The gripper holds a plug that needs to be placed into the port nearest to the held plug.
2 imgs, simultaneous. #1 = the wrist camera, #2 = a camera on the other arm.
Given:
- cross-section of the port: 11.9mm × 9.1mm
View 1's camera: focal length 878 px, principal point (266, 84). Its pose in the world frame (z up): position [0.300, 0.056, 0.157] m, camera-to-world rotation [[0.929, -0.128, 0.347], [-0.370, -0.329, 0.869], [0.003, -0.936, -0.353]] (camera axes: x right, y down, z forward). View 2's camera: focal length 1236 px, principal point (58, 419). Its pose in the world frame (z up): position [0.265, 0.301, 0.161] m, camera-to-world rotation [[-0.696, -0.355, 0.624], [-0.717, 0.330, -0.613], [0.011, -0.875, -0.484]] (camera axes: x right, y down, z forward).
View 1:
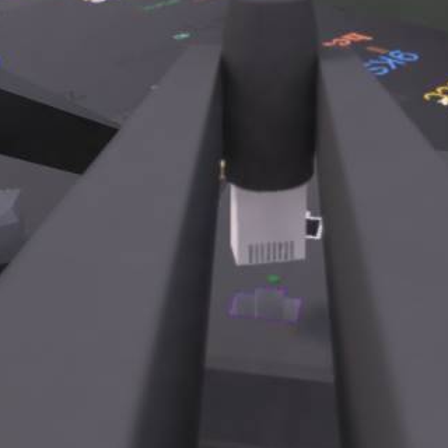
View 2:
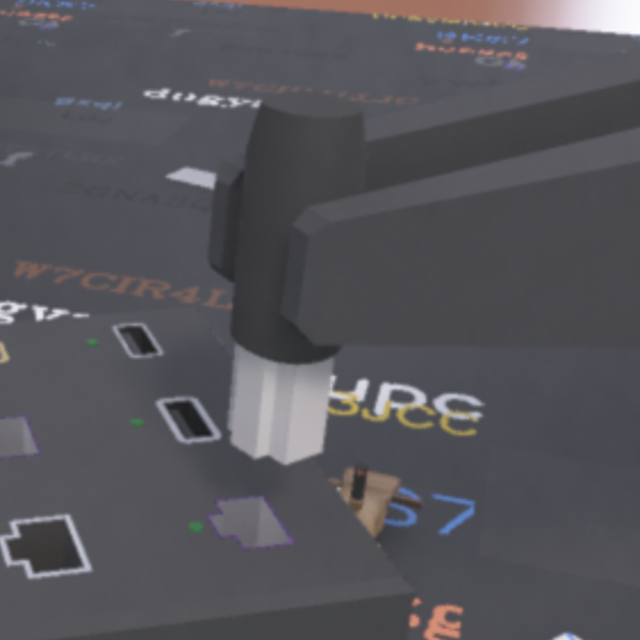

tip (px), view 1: (267, 252)
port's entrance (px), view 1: (265, 306)
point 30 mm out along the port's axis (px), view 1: (266, 154)
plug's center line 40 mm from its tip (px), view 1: (270, 29)
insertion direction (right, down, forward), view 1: [0.00, 0.94, 0.35]
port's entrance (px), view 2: (253, 521)
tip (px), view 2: (273, 441)
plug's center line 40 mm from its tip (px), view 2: (306, 153)
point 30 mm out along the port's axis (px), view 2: (273, 326)
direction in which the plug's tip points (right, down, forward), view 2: [-0.01, 0.88, 0.48]
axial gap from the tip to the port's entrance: 1.24 cm
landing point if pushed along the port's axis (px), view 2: (265, 517)
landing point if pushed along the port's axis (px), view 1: (267, 313)

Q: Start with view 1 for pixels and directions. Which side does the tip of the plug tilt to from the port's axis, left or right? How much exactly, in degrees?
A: left, 0.3°

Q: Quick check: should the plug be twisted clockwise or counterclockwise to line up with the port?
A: clockwise

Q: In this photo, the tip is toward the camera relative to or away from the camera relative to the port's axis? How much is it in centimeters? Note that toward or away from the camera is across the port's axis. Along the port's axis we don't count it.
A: toward, 0.21 cm

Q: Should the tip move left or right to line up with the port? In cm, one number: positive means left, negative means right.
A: 0.03
